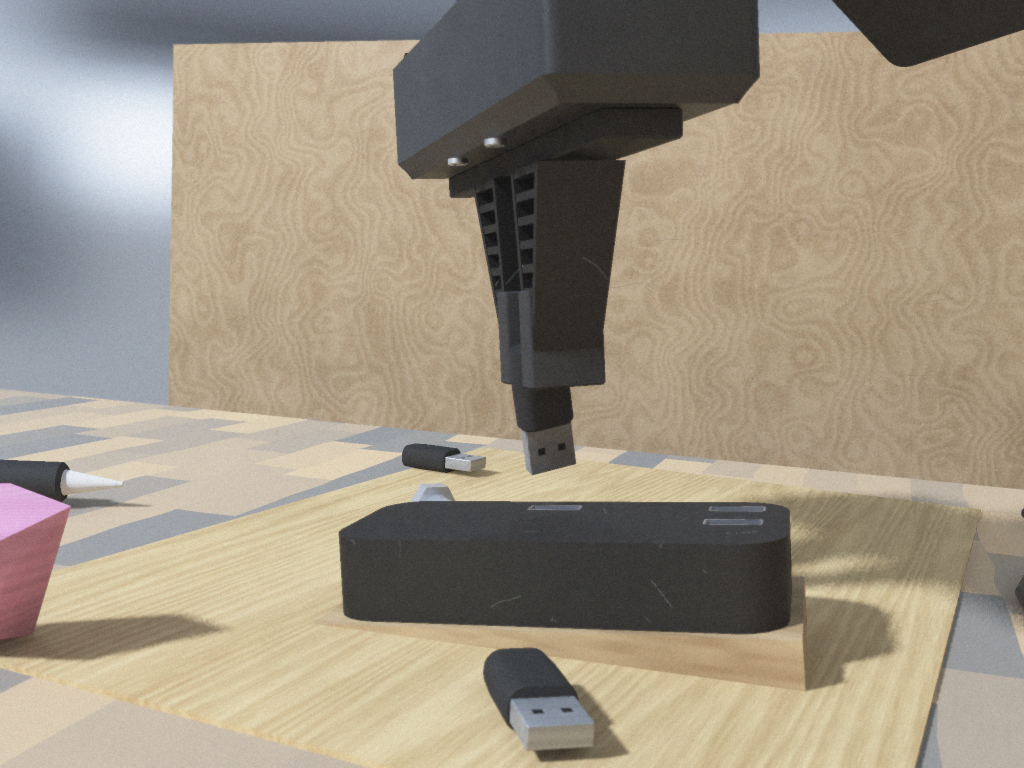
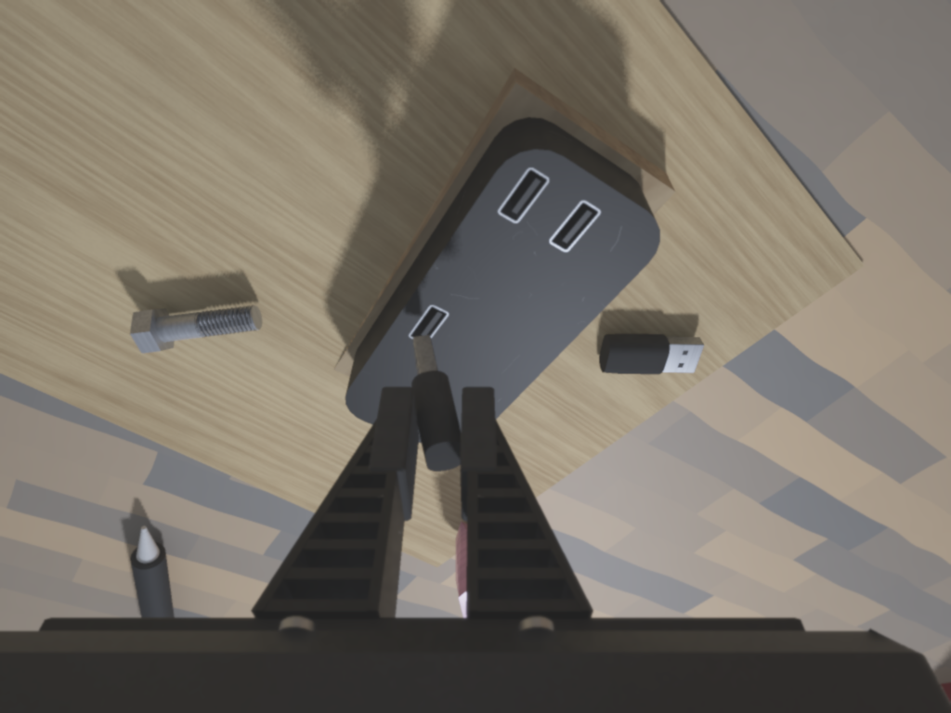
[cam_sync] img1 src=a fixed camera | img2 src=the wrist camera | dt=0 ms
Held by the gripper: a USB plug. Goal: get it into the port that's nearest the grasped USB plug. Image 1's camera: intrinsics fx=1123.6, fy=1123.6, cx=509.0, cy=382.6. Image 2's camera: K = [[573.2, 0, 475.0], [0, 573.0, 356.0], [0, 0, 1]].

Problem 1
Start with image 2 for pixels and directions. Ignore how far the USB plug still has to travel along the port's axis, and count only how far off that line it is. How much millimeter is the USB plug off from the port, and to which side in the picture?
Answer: 0.9 mm to the left

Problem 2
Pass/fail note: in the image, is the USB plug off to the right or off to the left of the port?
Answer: Off to the left

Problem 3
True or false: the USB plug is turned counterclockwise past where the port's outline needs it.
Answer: True

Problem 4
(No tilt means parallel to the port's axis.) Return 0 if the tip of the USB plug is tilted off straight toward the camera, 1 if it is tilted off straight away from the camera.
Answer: 0

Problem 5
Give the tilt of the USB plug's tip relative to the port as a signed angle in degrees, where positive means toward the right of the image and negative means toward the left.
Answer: -13°

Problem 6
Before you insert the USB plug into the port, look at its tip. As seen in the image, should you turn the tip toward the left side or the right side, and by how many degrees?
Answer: The right side, 13 degrees
